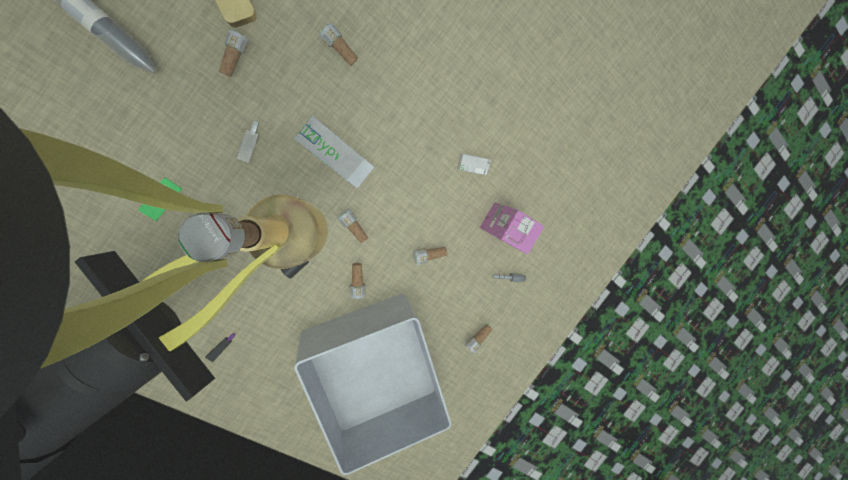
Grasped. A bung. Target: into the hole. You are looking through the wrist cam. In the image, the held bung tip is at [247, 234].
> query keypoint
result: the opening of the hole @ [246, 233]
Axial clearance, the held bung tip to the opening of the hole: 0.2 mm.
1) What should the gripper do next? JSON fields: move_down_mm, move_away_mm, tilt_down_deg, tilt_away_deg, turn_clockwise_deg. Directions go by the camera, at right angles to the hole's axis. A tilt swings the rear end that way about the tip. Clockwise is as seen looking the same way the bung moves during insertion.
{"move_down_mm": -0.3, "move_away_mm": 0.3, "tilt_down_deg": 0, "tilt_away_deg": 0, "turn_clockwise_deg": 0}
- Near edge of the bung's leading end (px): [259, 233]
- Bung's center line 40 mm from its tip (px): [208, 236]
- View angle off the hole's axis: 21.1°
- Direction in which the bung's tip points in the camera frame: [-0.09, -0.01, 1.00]
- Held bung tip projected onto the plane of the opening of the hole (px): [247, 234]
